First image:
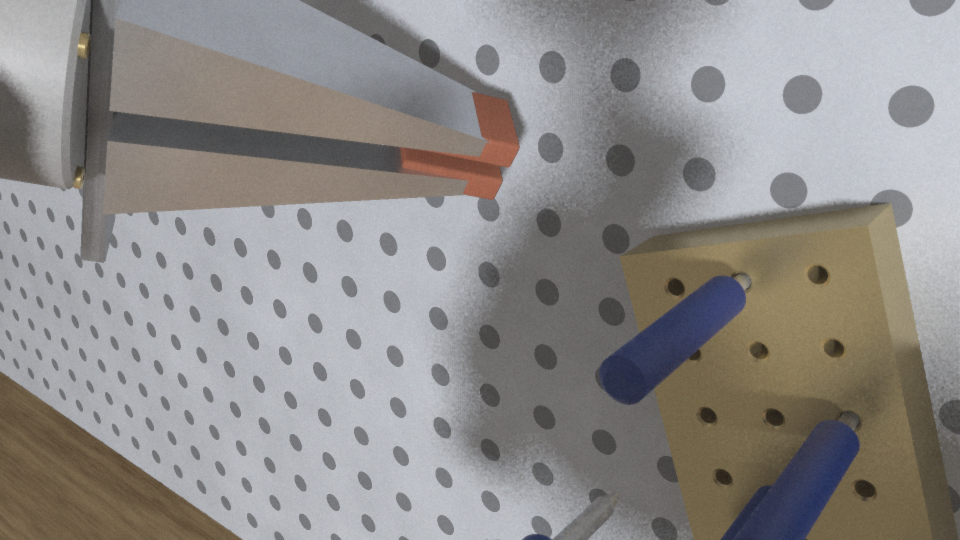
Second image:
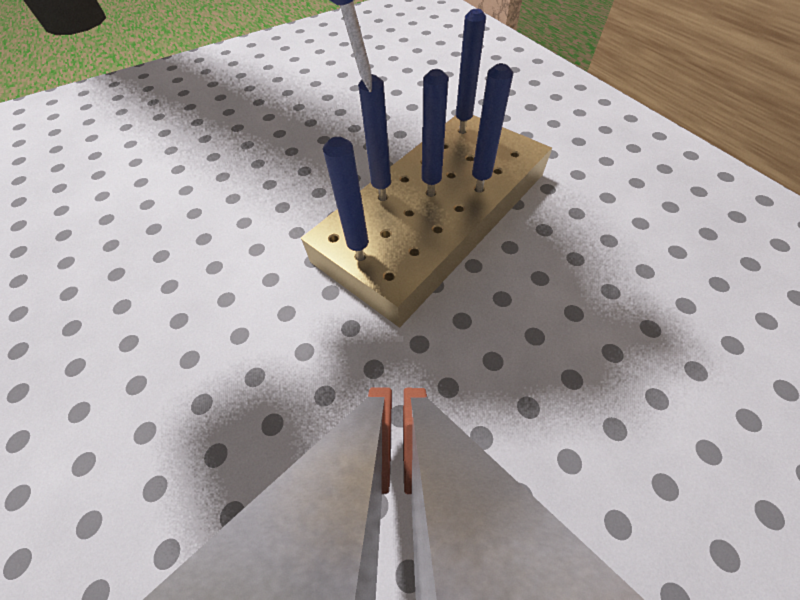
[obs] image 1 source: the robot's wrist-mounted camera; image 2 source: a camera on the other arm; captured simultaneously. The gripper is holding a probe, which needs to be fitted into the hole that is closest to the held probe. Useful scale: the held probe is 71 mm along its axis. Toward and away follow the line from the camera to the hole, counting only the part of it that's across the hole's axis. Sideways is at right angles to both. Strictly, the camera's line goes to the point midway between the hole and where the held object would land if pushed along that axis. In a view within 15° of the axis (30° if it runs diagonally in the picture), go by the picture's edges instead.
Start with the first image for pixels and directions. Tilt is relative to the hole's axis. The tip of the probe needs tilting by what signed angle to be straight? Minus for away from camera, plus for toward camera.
+9°
